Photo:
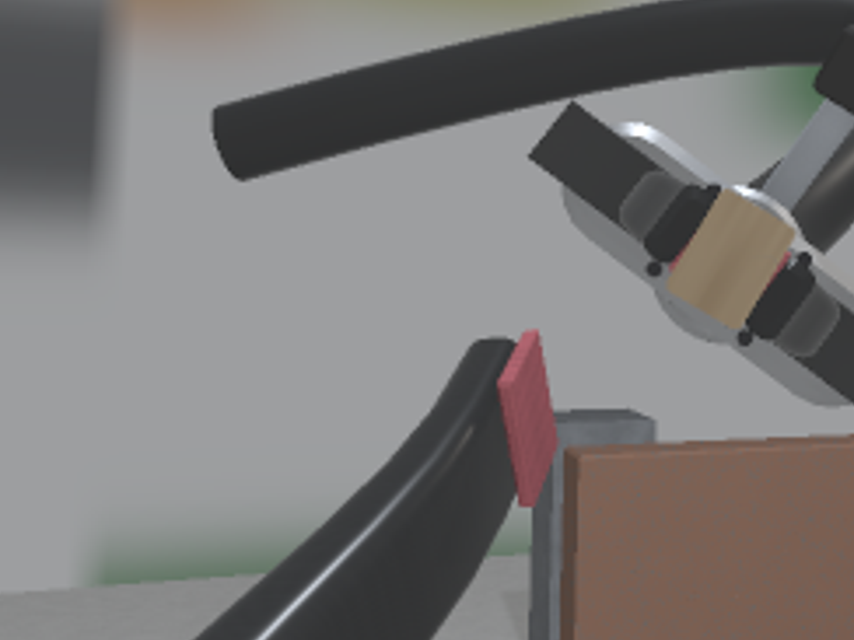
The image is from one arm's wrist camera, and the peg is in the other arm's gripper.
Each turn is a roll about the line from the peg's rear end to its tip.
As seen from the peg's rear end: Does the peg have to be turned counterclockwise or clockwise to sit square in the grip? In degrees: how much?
Counterclockwise, 6°

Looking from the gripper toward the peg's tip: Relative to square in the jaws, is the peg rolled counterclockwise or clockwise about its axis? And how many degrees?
Clockwise, 6°
